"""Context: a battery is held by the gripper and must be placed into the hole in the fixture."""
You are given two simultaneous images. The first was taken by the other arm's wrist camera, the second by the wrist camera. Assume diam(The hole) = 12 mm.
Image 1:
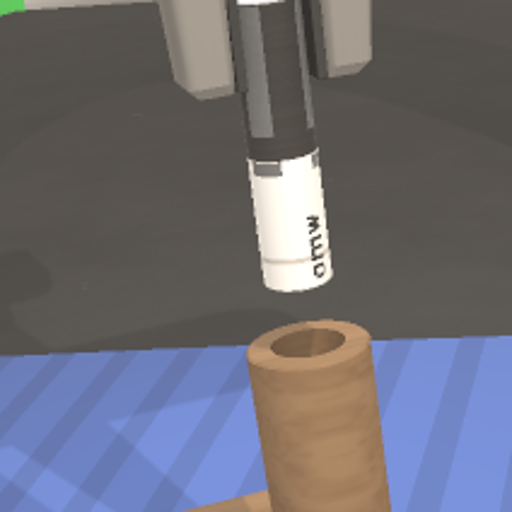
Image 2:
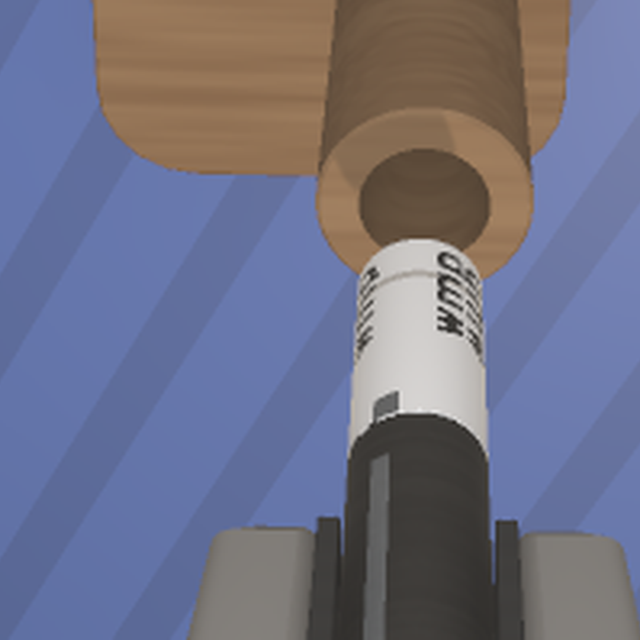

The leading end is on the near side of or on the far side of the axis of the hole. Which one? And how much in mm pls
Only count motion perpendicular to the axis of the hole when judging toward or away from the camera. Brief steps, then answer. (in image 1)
Image 1: leading end at [298, 280], hole at [307, 342]
Image 2: leading end at [420, 288], hole at [424, 205]
Let g be the gap along the axis, d the offset away from image 1's camera, and s the offset to the right in image 1
s ≈ -0.1 mm
In image 1 it looks 9.7 mm out along the axis: 0.93 g + 0.36 d = 9.7
In image 2 it looks 6.7 mm out along the axis: 0.58 g - 0.79 d + 0.19 s = 6.7
Solving: g = 10.7 mm, d = -0.7 mm
So: near side, 0.7 mm

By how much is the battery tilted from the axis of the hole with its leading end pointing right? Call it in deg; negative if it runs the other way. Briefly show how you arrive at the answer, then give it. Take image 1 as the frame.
Leading end at [298, 280]
30 mm back along its center line: [275, 90]
If it were straight, that would be at [274, 90]
The difference has a component of 0.4 px right
At about 6.78 px/mm, that's 0.4 / 6.78 = 0.1 mm
Its tail end leans asin(0.1 / 30) = 0° that way
So: 0

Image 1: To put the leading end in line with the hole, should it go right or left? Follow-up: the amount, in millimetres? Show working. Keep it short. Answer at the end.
Leading end at [298, 280], hole at [307, 342]
Gap along the axis ≈ 10.7 mm
Pushed straight in, it lands at [307, 344]
Its miss has a component of 0.9 px left
Scale that way ≈ 6.35 px/mm
Offset = 0.9 / 6.35 = 0.1 mm
So: right, 0.1 mm
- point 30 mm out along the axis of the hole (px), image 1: [283, 158]
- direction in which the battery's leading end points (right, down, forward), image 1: [0.07, 0.89, 0.44]
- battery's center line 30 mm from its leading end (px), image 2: [416, 570]
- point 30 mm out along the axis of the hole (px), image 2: [421, 449]
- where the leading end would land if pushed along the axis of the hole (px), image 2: [421, 211]
